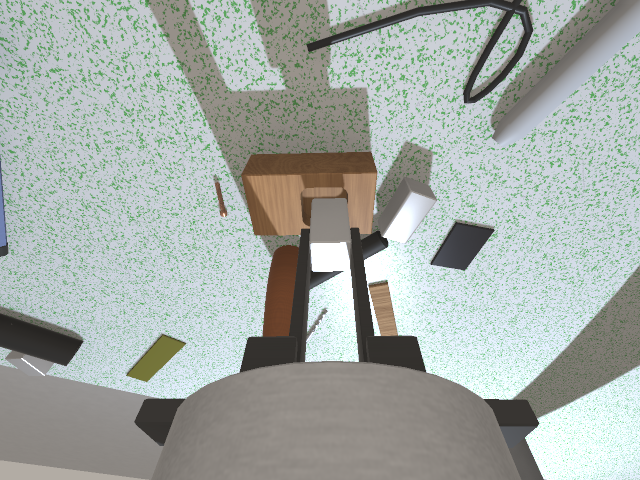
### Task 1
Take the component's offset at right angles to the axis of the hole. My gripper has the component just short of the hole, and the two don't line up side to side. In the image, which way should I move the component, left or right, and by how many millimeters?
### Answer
Left, 3 mm
